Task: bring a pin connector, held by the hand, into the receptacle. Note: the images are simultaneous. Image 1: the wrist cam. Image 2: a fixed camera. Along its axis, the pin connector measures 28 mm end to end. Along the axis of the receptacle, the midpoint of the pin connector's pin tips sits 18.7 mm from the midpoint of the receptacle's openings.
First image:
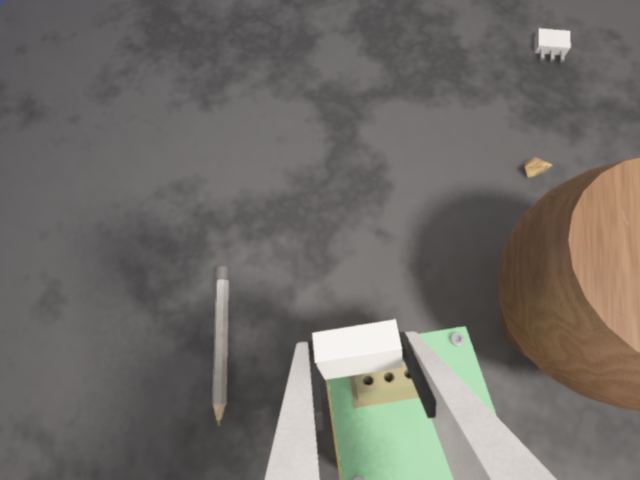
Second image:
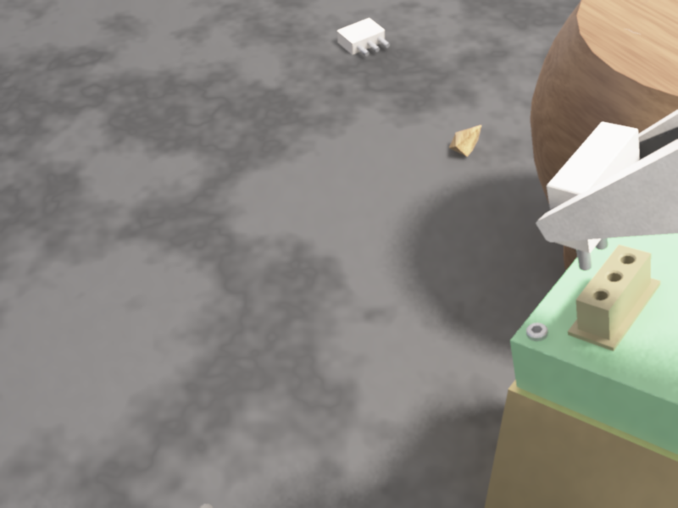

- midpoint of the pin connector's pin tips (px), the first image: (364,369)
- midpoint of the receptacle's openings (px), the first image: (388,376)
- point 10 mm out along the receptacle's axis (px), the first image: (389,368)
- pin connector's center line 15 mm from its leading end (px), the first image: (360,355)
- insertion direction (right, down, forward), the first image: [0.09, 0.55, 0.83]
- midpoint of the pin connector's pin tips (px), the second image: (601,245)
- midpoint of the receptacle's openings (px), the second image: (614,276)
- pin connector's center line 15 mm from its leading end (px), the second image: (597,200)
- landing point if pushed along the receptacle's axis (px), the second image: (603,299)
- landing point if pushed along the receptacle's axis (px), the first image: (364,384)

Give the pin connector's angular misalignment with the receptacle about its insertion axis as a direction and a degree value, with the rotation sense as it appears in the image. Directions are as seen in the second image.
clockwise 2 deg

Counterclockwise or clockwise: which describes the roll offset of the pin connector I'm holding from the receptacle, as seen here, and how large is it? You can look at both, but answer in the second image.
Clockwise, 2°.

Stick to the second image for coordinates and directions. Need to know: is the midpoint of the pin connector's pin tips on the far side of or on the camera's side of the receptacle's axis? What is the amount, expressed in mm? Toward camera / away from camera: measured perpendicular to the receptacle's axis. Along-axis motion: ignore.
9.3 mm to the camera's side

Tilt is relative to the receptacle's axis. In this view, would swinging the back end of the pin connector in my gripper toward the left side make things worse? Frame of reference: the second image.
Yes

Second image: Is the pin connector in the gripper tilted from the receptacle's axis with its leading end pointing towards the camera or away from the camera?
away

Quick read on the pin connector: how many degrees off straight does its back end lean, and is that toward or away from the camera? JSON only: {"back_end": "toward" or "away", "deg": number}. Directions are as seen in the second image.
{"back_end": "toward", "deg": 4}

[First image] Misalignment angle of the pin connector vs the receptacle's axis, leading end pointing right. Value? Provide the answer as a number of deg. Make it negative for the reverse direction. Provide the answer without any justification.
5

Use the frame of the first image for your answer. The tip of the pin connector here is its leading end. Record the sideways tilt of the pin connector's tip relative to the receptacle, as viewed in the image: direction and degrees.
Right, 5°
